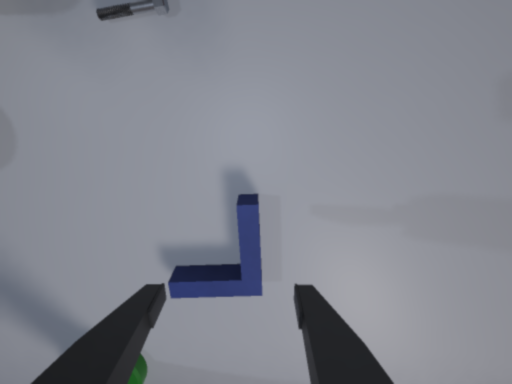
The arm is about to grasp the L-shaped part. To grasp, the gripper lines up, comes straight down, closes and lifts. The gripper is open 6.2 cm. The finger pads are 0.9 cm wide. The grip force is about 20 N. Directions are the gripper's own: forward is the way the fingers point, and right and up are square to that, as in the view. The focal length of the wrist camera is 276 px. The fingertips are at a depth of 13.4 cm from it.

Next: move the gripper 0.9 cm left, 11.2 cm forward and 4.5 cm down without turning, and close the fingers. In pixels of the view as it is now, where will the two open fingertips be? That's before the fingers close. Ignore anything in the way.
(199, 248) and (267, 248)

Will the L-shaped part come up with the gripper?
Yes

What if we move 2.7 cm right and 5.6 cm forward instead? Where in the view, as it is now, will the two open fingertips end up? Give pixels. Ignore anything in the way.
(231, 234) and (323, 234)

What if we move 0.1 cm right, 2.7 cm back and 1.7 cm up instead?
(140, 302) and (307, 303)

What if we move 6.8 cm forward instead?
(195, 226) and (282, 226)

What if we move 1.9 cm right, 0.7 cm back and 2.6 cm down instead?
(205, 345) and (331, 346)
